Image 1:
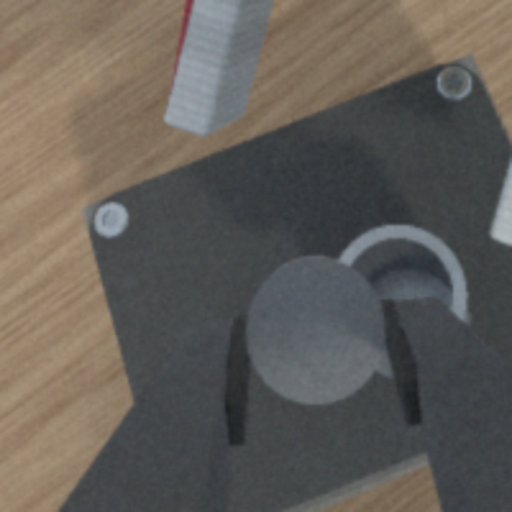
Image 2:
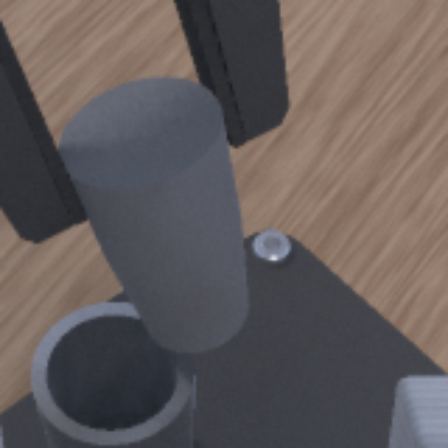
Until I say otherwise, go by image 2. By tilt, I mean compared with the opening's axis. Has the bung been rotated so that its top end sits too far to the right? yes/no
no

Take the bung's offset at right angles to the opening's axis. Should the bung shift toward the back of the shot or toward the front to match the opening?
Toward the front

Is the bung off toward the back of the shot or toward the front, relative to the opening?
Toward the back

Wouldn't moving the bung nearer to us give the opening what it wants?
Yes

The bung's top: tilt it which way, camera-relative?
Toward the camera.

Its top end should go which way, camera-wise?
Toward the camera.

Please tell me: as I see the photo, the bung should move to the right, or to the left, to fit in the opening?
To the left
